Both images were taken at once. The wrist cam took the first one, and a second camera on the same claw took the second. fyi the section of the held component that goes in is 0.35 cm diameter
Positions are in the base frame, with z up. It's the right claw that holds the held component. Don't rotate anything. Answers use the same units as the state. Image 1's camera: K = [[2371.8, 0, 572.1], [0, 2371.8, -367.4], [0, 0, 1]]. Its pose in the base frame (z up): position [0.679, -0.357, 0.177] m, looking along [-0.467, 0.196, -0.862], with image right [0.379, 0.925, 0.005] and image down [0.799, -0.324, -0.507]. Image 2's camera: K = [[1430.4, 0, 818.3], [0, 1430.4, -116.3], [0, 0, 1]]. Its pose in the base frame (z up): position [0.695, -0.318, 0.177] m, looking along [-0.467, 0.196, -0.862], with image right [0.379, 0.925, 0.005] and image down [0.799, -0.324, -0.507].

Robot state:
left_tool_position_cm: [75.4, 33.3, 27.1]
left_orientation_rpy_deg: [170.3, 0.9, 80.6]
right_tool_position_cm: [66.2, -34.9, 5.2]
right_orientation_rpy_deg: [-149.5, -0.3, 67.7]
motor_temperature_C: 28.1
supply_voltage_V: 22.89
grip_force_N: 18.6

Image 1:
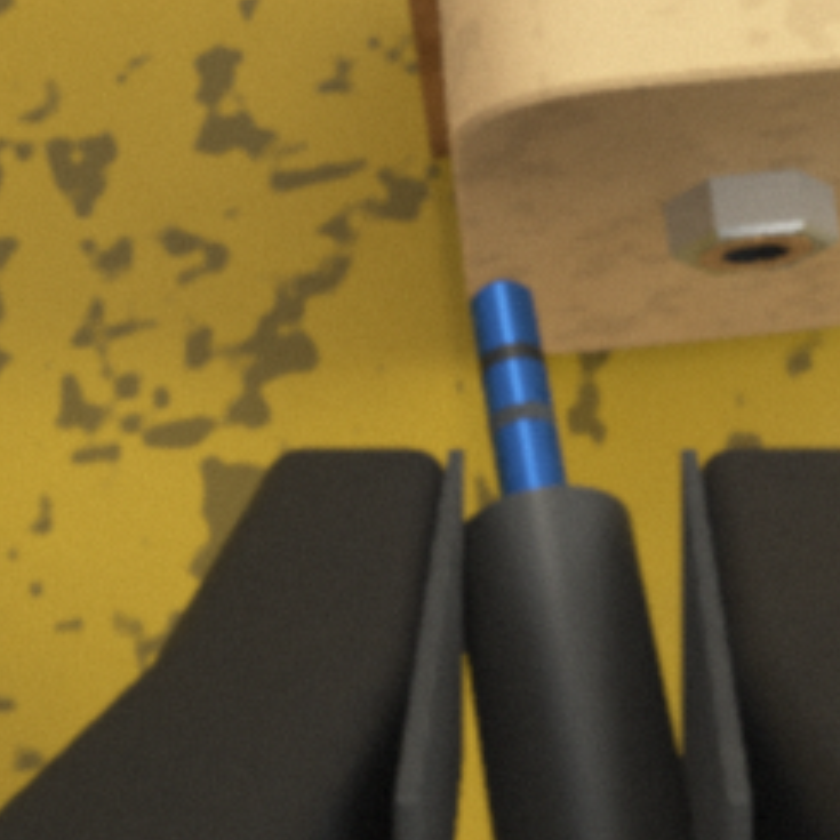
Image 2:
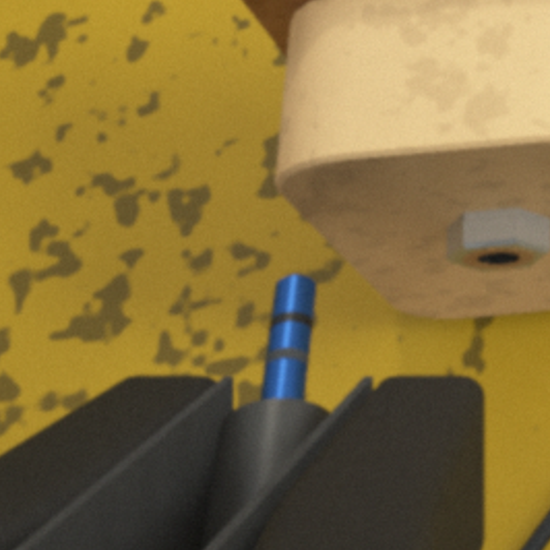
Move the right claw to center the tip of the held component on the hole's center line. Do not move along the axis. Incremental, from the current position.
[0.4, 1.5, -1.3]
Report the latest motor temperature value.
28.1 C
